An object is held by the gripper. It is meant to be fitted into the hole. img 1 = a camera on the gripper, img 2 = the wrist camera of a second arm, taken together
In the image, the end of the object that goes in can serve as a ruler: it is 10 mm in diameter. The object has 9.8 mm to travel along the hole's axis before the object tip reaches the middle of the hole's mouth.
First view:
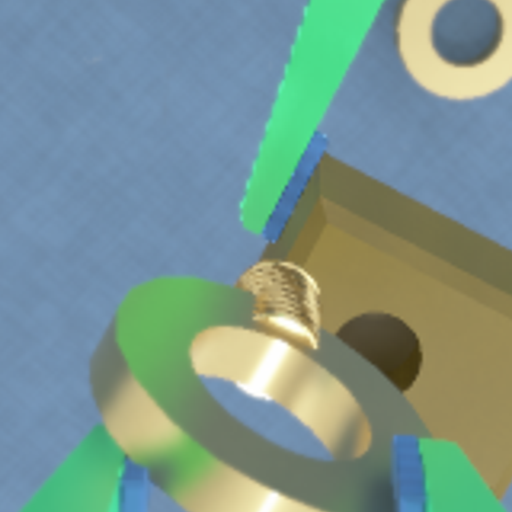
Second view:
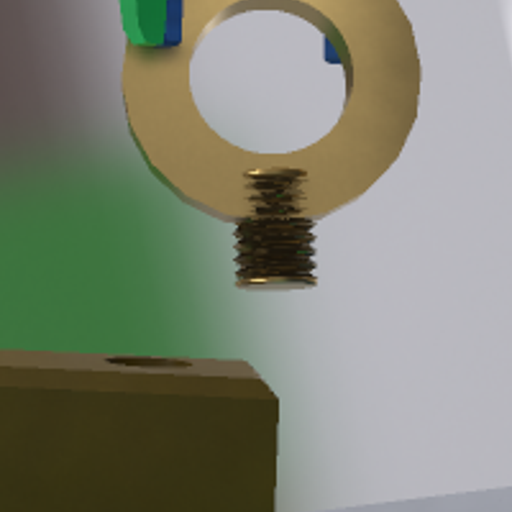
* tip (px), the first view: [275, 299]
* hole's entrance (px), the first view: [375, 356]
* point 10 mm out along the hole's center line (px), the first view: [379, 386]
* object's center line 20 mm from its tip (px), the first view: [268, 391]
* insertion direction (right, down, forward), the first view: [0.05, -0.11, 0.99]
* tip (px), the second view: [276, 286]
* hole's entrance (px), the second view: [148, 362]
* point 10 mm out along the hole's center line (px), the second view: [152, 278]
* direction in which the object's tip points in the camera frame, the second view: [0.01, 0.98, -0.17]
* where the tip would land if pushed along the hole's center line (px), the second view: [272, 371]
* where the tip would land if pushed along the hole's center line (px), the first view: [277, 274]
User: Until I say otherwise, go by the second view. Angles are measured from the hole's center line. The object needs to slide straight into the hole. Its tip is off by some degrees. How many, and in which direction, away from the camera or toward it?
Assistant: 9 degrees, toward the camera.
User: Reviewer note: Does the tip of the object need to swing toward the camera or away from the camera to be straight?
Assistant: The tip needs to swing 9° away from the camera.
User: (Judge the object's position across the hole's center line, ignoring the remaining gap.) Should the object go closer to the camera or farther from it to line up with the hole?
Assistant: Farther
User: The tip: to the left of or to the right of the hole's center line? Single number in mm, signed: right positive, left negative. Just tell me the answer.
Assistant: 14.6
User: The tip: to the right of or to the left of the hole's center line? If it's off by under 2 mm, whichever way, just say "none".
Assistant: right
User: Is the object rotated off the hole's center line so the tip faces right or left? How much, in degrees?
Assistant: 4° right
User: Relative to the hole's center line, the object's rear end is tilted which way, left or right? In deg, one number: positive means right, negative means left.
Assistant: -4
